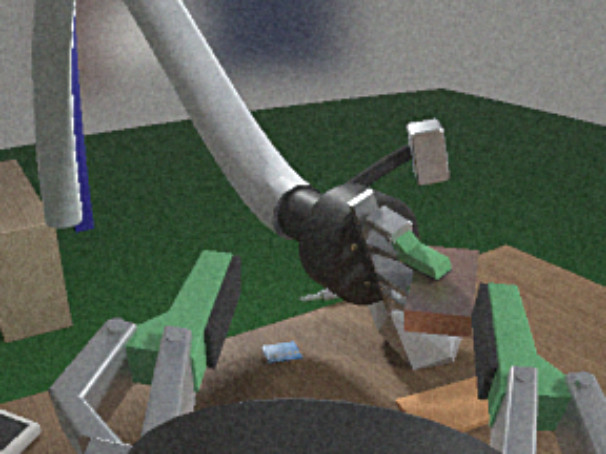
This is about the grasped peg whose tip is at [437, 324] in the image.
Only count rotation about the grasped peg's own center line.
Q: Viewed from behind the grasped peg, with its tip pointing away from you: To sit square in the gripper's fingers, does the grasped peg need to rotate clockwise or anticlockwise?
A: clockwise

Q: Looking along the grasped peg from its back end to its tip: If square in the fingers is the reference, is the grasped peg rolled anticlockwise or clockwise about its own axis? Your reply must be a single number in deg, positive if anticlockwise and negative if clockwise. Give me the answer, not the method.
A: 15

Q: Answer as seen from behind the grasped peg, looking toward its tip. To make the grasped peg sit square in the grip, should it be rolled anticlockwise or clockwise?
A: clockwise

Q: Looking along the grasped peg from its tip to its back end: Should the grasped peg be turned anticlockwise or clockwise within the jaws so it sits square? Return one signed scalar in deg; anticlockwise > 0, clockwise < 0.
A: 15
